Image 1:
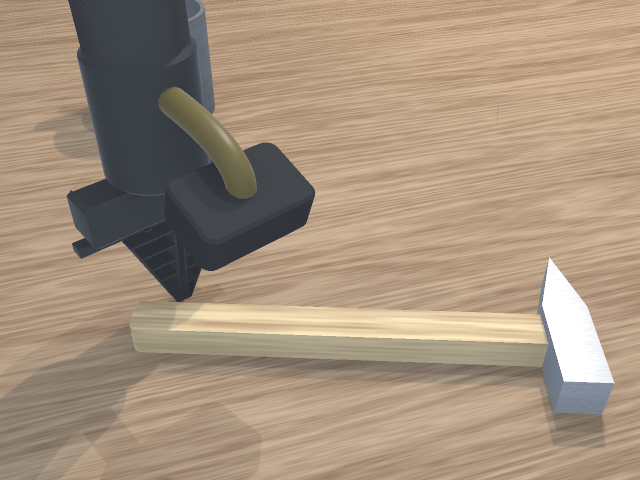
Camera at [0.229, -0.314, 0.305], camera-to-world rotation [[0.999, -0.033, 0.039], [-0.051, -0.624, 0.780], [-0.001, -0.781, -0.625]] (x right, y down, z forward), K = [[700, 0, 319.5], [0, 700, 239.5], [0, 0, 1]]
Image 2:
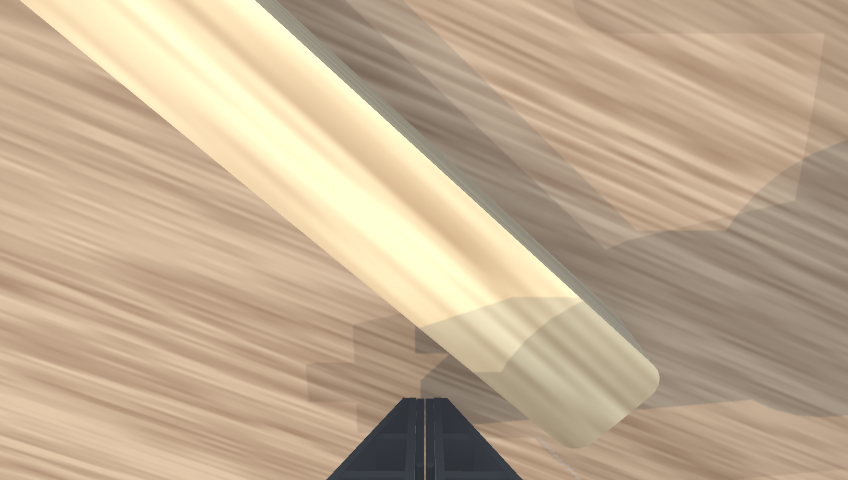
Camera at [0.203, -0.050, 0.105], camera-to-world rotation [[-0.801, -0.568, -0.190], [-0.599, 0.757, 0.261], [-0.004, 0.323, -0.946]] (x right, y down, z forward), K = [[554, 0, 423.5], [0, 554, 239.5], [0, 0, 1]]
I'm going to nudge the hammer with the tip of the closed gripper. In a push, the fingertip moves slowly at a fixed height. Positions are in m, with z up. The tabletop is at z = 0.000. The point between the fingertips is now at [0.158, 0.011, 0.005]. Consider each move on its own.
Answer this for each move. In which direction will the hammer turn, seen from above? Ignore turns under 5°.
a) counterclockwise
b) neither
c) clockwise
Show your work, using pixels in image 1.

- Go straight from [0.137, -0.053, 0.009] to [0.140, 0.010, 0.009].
Center of mass: [534, 340]
Path: [129, 369] to [150, 291]
Looking along the push, its line passes 0.226 m left of the center of mass.
Pushing on the left turns it clockwise.
Answer: c

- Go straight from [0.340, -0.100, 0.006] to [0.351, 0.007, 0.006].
Center of mass: [534, 340]
Path: [517, 428] to [488, 286]
Looking along the push, its line passes 0.018 m left of the center of mass.
Pushing on the left turns it clockwise.
Answer: c

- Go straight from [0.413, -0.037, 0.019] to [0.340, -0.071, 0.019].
Center of mass: [534, 340]
Path: [617, 318] to [506, 367]
Looking along the push, its line passes 0.013 m left of the center of mass.
Pushing on the left turns it clockwise.
Answer: c

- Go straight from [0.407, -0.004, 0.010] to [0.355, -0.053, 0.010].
Center of mass: [534, 340]
Path: [582, 290] to [520, 352]
Looking along the push, its line passes 0.002 m right of the center of mass.
The fingertip meets that side 33° from head-on, so it slides along it, and the force ends up right of the center of mass.
That turns it counterclockwise.
Answer: a

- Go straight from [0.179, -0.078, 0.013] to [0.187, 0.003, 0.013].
Center of mass: [534, 340]
Path: [201, 397] to [226, 291]
Looking along the push, its line passes 0.181 m left of the center of mass.
Pushing on the left turns it clockwise.
Answer: c

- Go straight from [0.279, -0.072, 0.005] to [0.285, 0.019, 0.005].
Center of mass: [534, 340]
Path: [390, 391] to [381, 278]
Looking along the push, its line passes 0.083 m left of the center of mass.
Pushing on the left turns it clockwise.
Answer: c
